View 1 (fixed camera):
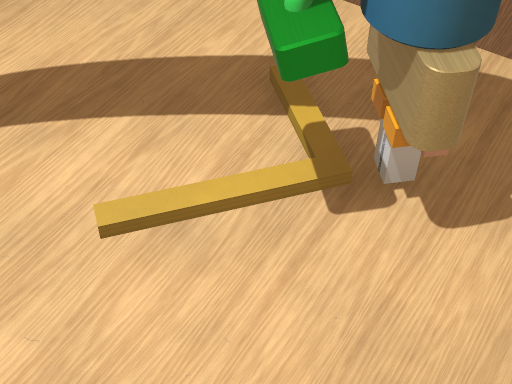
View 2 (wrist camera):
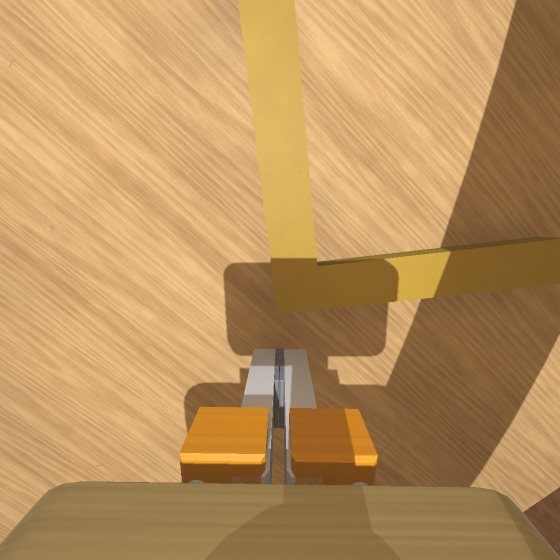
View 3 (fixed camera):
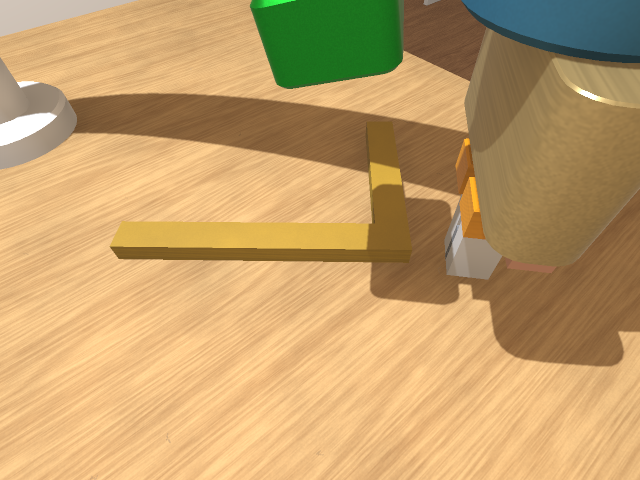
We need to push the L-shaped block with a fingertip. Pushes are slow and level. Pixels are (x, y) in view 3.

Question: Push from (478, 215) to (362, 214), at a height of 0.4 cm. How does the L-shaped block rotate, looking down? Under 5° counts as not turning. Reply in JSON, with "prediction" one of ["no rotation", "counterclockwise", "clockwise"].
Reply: {"prediction": "no rotation"}
